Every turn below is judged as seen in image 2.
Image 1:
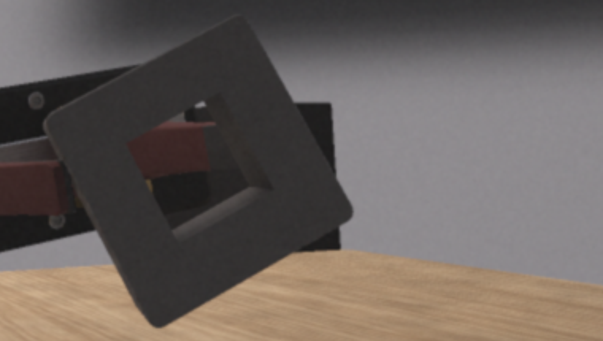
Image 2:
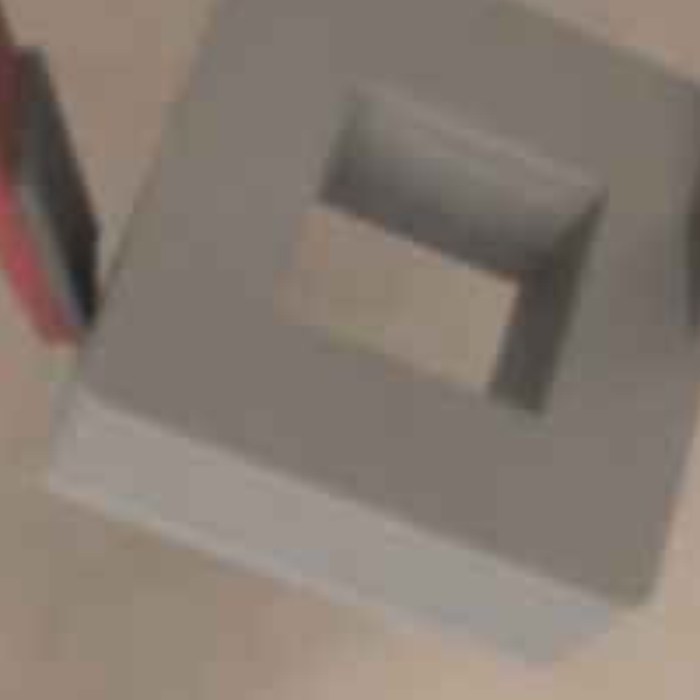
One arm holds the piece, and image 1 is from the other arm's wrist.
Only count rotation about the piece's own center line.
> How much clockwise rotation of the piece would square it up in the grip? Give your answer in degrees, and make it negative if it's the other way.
-17.1
